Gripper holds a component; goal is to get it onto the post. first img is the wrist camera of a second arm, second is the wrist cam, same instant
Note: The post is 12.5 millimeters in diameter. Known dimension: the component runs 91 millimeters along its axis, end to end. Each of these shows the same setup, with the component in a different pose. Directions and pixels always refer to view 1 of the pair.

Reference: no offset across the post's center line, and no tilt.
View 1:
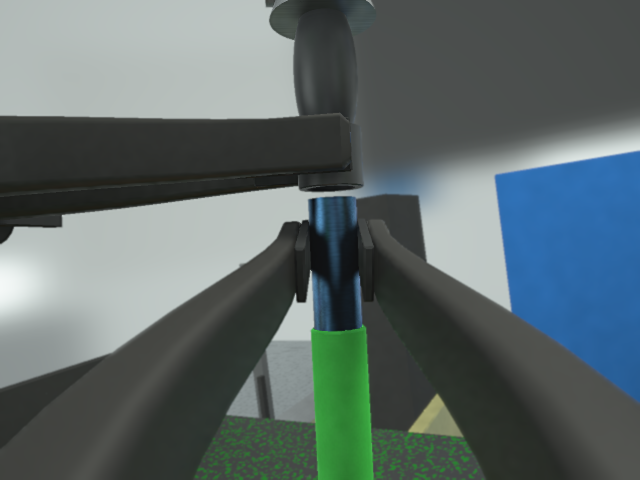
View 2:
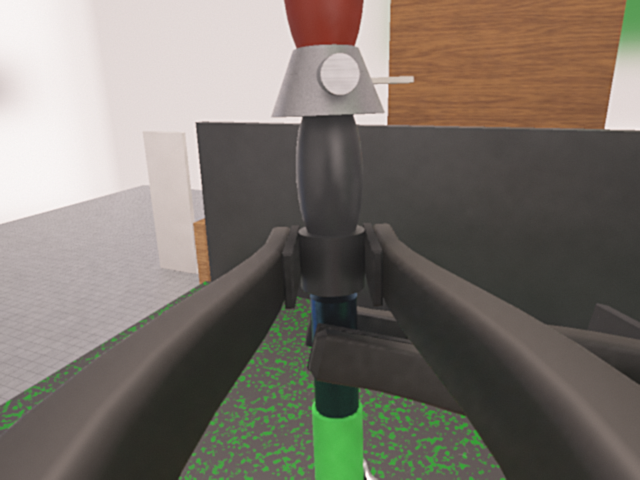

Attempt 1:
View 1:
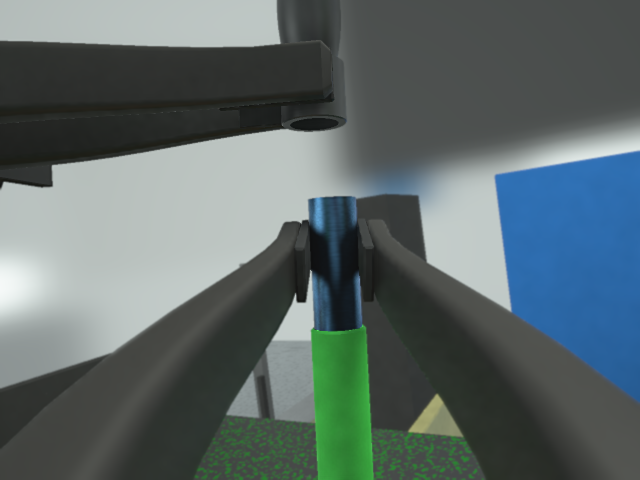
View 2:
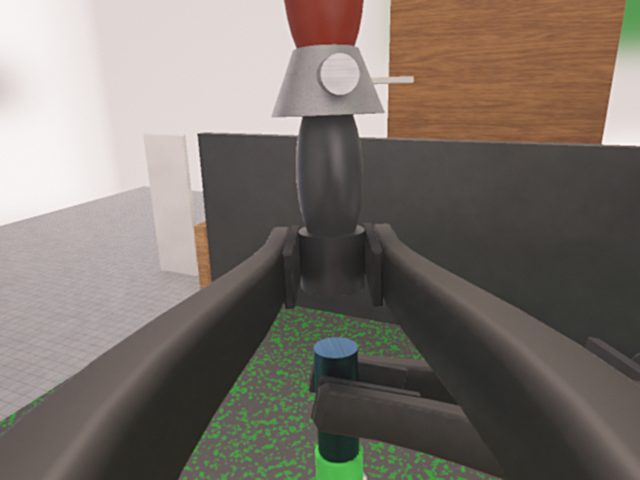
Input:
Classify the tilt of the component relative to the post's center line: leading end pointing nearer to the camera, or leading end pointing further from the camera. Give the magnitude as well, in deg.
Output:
0°
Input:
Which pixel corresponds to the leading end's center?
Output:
[314, 124]
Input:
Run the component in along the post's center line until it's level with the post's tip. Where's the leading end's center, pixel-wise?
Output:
[318, 199]

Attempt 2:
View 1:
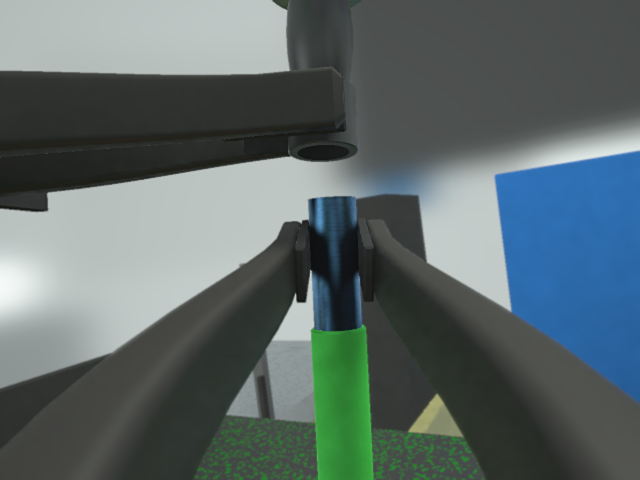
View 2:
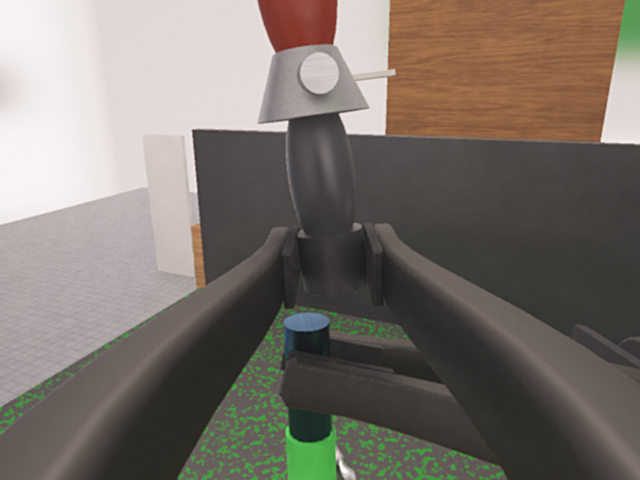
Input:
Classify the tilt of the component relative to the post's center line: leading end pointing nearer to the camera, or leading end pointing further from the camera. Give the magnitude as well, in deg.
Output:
Nearer, 6°
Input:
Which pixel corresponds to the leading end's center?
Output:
[323, 152]
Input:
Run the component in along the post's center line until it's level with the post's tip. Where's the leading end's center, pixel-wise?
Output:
[325, 195]

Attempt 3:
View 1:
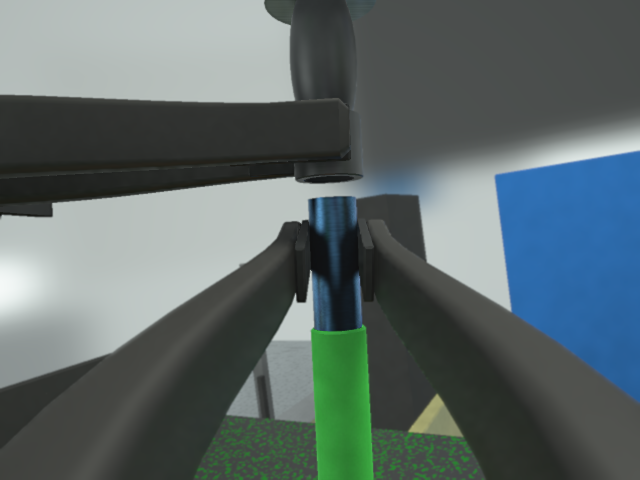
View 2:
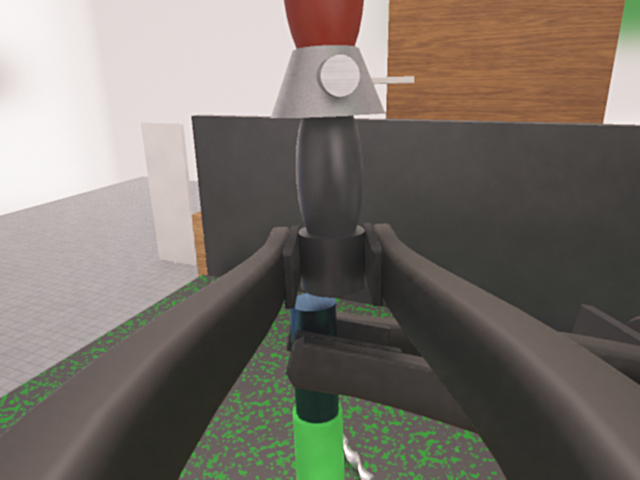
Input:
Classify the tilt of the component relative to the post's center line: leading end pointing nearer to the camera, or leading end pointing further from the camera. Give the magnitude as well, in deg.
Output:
0°
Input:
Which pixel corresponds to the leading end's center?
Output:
[329, 179]
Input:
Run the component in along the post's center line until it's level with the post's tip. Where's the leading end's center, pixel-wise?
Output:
[330, 196]

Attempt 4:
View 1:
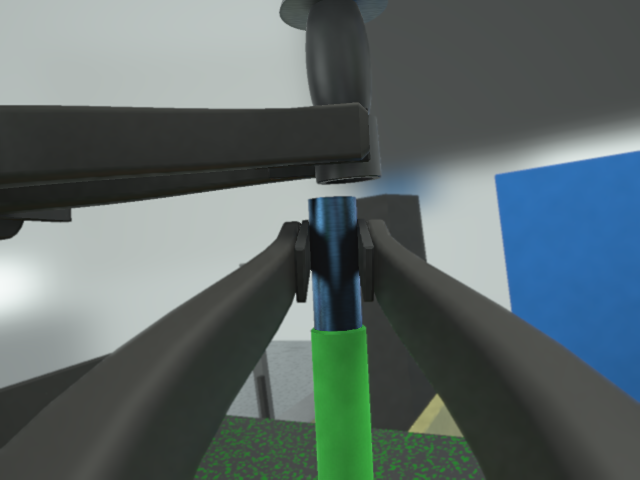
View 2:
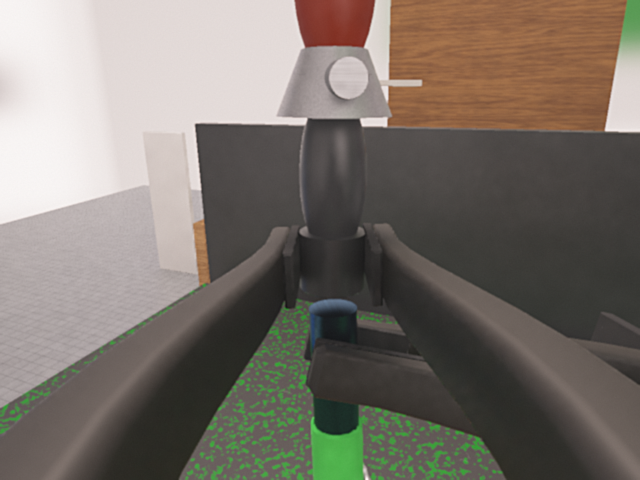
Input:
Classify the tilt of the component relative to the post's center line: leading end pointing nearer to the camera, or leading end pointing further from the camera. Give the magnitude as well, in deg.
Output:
Further, 2°
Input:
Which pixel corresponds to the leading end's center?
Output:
[349, 180]
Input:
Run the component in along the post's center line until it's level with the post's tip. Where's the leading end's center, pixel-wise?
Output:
[349, 197]

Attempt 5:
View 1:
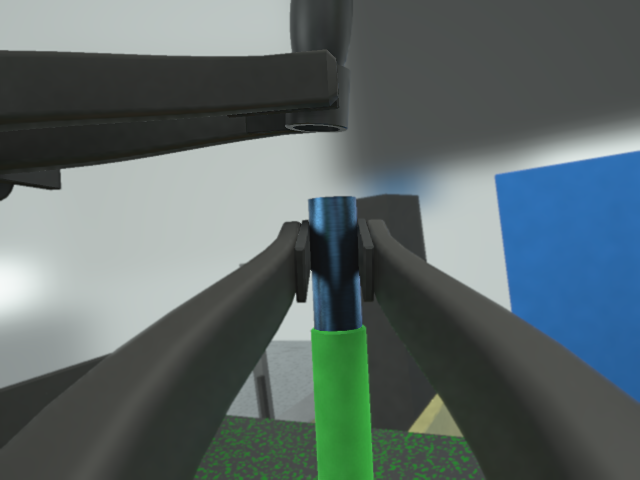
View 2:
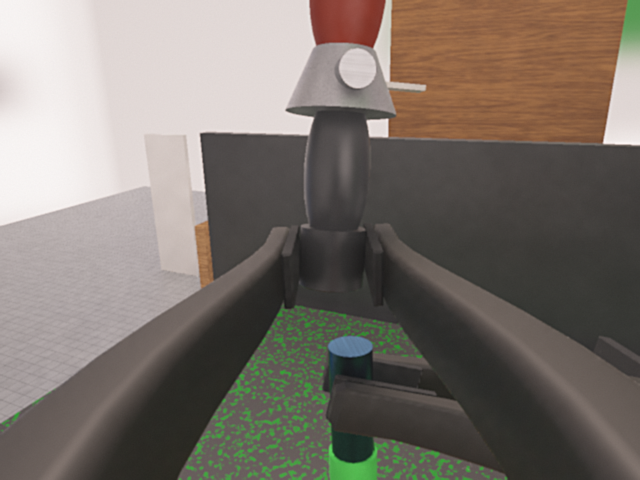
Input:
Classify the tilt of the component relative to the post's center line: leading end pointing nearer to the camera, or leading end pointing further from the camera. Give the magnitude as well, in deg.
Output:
Further, 6°
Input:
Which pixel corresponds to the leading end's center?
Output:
[316, 128]
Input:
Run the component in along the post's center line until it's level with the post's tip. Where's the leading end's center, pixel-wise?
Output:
[320, 200]
